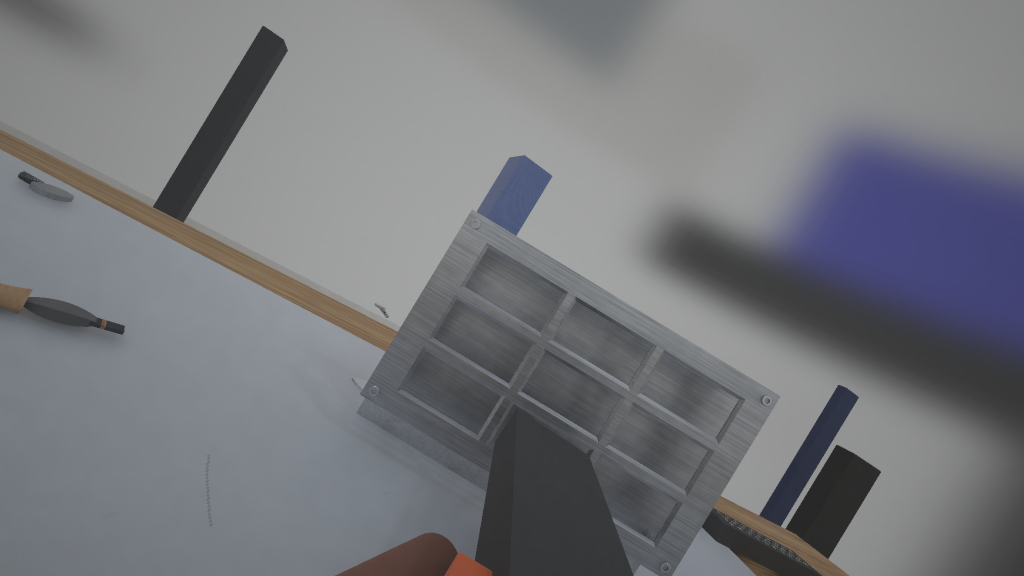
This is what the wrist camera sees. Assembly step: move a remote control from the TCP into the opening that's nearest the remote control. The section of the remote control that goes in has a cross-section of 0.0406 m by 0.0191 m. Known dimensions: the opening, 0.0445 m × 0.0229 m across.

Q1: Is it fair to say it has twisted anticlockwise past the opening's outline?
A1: No
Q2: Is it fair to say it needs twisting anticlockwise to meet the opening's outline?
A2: Yes
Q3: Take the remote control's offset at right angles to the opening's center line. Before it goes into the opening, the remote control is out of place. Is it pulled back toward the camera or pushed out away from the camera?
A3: Pulled back
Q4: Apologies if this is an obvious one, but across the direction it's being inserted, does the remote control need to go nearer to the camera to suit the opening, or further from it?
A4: further
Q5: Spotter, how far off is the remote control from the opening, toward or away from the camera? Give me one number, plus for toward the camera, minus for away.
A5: +3.5 mm
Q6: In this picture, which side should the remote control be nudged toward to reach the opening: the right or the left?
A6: It should be nudged toward the left.
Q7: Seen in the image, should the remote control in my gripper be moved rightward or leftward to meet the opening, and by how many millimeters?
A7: Leftward, 0.9 mm
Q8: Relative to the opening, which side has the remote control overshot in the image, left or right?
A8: Right
